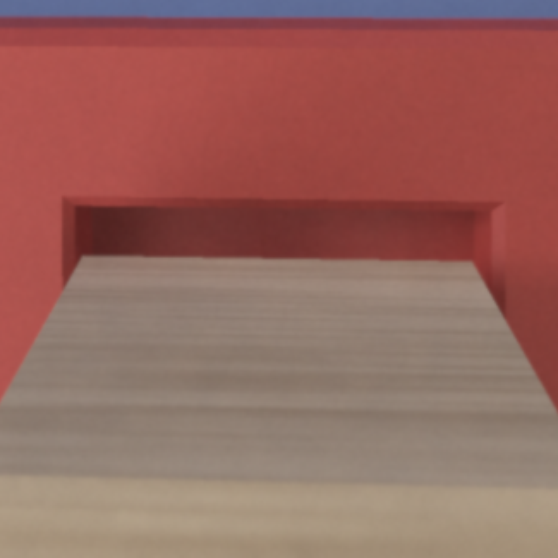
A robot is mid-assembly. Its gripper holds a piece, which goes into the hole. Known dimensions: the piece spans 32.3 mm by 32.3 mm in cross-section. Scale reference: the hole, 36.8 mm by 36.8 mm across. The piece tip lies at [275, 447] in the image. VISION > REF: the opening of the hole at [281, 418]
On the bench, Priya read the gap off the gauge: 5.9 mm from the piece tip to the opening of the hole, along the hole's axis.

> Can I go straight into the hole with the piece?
Yes. It's lined up and straight, so guide it straight in.
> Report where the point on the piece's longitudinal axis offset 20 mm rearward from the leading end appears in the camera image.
[275, 545]
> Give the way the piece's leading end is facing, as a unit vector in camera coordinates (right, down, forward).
[0.07, -0.02, 1.00]
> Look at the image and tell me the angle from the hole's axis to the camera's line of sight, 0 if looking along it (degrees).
18.4°
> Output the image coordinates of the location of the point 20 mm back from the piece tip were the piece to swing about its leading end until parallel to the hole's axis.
[273, 545]
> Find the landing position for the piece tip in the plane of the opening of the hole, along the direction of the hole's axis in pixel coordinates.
[276, 423]
